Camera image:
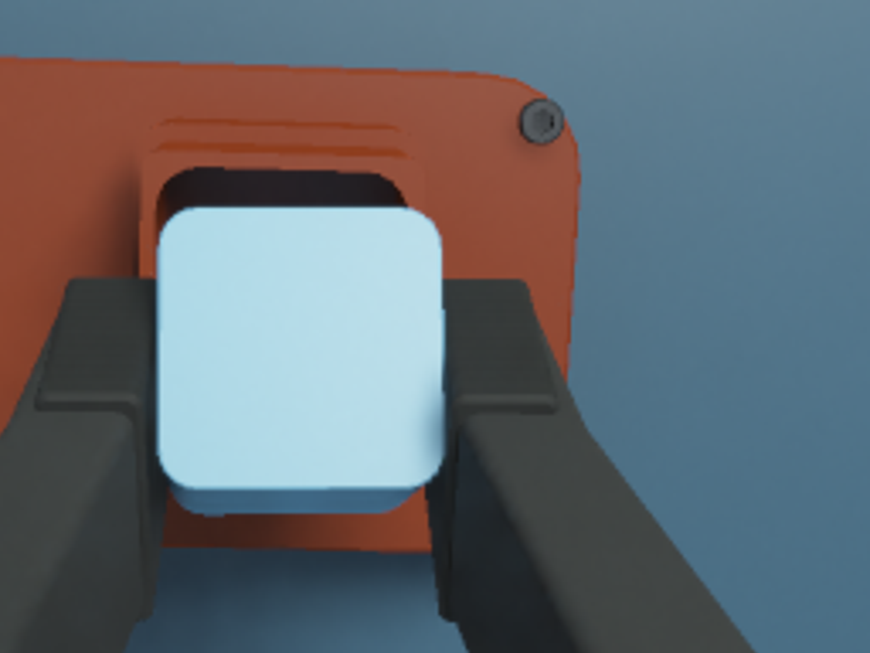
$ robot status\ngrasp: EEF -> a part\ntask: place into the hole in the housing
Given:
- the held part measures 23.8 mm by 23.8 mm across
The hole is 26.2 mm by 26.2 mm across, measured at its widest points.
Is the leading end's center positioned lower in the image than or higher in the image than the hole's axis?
lower

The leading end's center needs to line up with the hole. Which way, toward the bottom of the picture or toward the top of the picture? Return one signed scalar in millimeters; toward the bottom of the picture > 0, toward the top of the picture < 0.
-8

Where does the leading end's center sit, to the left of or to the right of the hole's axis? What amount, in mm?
1 mm right

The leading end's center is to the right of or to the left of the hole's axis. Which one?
right

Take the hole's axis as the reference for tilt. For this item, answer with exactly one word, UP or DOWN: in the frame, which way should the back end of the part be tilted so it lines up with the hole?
DOWN

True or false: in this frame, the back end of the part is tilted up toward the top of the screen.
True

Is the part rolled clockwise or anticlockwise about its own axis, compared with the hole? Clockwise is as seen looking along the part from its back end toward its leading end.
anticlockwise

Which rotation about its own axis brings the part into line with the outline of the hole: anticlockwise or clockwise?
clockwise
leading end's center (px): [290, 394]
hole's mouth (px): [279, 295]
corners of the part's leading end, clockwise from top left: [170, 277], [407, 276], [412, 513], [169, 514]
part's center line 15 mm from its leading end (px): [296, 369]
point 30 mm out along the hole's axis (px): [282, 346]
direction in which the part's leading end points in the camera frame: [-0.04, 0.16, 0.99]
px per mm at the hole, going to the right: 9.5

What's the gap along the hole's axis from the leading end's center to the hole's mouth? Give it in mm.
Hard to tell when looking along the axis: probably 2 to 20 mm. A side view would settle it.
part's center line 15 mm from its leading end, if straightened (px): [292, 428]
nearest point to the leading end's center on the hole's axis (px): [280, 311]
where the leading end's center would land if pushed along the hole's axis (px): [288, 373]
